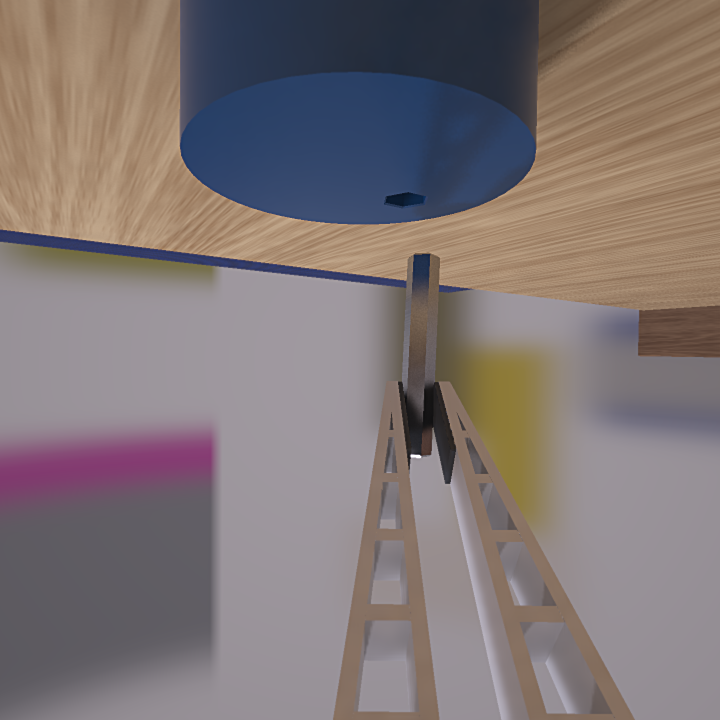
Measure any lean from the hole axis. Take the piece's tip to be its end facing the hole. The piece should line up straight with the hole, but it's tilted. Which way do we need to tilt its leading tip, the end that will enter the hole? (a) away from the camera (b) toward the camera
b
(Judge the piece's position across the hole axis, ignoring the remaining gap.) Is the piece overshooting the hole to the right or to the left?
right
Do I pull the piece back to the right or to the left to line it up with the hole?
left
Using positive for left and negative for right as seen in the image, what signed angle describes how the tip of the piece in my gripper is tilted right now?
-2°
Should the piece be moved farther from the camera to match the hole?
No
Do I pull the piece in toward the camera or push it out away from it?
Pull it in toward the camera, 26 mm.
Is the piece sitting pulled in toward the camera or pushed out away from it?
Pushed out away from the camera, 26 mm.
